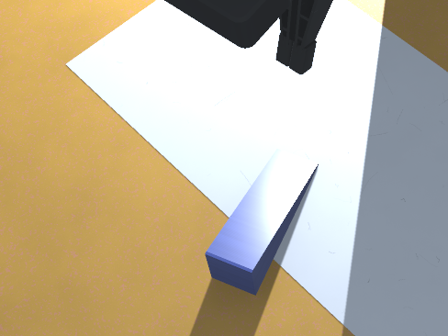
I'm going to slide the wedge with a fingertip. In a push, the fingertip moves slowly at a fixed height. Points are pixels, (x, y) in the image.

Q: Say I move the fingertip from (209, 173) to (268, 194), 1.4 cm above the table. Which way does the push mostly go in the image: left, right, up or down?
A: right

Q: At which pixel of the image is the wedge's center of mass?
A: (256, 229)

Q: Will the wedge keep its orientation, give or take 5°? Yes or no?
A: No
